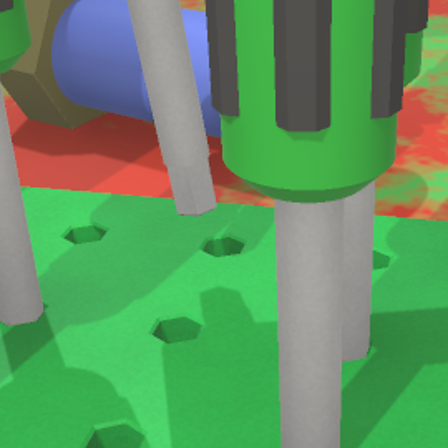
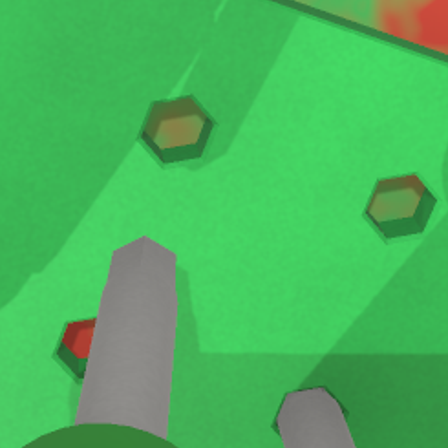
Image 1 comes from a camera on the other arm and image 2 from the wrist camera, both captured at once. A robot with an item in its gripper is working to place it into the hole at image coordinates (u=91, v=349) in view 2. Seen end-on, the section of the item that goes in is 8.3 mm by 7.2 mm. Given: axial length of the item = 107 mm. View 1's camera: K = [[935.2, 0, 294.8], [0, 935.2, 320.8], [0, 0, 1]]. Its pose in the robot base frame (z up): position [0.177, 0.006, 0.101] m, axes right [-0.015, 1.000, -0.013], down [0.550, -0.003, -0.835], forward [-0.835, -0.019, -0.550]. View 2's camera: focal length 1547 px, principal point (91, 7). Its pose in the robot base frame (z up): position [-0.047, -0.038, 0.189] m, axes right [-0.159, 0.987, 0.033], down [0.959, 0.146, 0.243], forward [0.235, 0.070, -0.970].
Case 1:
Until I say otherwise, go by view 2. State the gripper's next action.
Tilt the item's tail end 7 deg right and 3 deg to the far side, pivoting on its leading end. Turn it 19 deg clockwise, as seen from its tail end. Shift the item 0.74 cm left and 1.66 cm to the far side. Then push it straight in.
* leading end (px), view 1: (197, 208)
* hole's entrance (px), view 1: (177, 327)
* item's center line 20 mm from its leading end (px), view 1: (175, 103)
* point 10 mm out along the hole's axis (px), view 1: (172, 278)
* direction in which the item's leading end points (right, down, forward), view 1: [0.14, 0.84, 0.53]
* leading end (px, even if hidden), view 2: (144, 268)
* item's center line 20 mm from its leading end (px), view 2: (133, 340)
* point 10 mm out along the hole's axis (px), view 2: (94, 388)
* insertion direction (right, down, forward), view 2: [-0.03, -0.24, 0.97]
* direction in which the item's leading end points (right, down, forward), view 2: [0.09, -0.20, 0.98]
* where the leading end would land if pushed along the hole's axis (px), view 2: (136, 221)
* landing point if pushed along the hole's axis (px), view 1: (202, 275)
